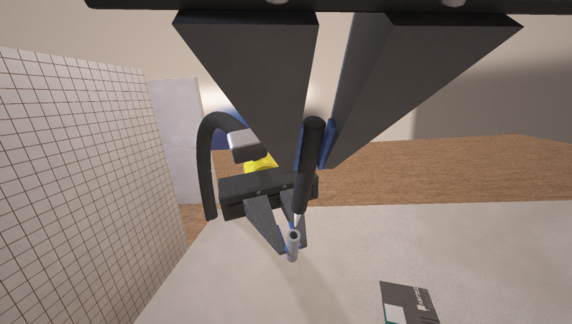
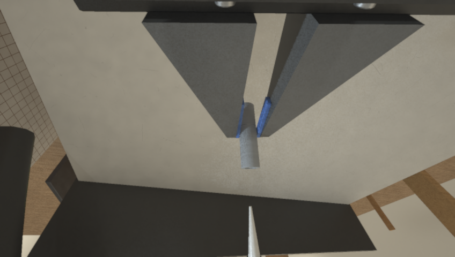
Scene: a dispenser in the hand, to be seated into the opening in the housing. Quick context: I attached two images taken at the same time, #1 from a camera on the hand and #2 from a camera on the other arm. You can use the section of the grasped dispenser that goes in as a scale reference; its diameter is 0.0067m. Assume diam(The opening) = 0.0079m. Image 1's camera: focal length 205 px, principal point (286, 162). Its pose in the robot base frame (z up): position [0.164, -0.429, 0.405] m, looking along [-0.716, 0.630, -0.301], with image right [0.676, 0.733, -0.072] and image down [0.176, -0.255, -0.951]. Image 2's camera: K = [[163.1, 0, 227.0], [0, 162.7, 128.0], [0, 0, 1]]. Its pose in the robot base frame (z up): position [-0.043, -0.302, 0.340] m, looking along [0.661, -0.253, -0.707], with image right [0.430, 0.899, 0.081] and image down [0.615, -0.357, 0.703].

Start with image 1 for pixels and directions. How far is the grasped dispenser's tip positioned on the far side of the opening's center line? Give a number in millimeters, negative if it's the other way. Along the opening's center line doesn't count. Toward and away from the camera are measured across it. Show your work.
Image 1: tip at (295, 226), opening at (293, 235)
Image 2: tip at (250, 206), opening at (250, 168)
Let g be the gap along the axis, d the offset away from image 1's camera, and s the offset to the right in image 1
s ≈ 0.7 mm
In image 1 it looks 6.8 mm out along the axis: 0.48 g + 0.88 d = 6.8
In image 2 it looks 23.0 mm out along the axis: 0.99 g - 0.1 d + 0.06 s = 23.0
Solving: g = 22.7 mm, d = -4.7 mm
So: -4.7

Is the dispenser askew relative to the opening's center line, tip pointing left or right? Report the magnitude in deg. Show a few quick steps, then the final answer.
Tip at (295, 226)
50 mm back along its center line: (302, 189)
If it were straight, that would be at (298, 185)
The difference has a component of 3.5 px right
At about 1.55 px/mm, that's 3.5 / 1.55 = 2.3 mm
Its back end leans asin(2.3 / 50) = 3° that way, so its tip points left
So: Left, 3 degrees

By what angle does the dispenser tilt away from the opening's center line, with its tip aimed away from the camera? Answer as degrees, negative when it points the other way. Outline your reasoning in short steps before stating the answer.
Tip at (295, 226)
50 mm back along its center line: (302, 189)
If it were straight, that would be at (298, 185)
The difference has a component of 3.6 px towards the camera
At about 1.17 px/mm, that's 3.6 / 1.17 = 3.1 mm
Its back end leans asin(3.1 / 50) = 4° that way, so its tip points away from the camera
So: 4
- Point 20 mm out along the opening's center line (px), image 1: (294, 222)
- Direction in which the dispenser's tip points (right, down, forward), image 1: [-0.06, 0.70, 0.71]
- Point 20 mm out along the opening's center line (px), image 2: (253, 202)
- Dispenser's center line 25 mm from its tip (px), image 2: (254, 253)
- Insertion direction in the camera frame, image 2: [-0.03, -0.94, 0.35]
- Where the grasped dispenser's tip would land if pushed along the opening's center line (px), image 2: (247, 169)
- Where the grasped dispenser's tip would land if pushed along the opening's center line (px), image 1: (294, 239)
